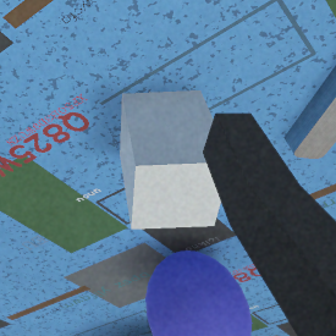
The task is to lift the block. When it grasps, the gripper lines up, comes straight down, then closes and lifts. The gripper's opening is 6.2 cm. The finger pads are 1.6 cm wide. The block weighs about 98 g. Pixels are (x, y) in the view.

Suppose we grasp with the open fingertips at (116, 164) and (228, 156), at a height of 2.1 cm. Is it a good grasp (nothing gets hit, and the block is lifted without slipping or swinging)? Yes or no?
Yes
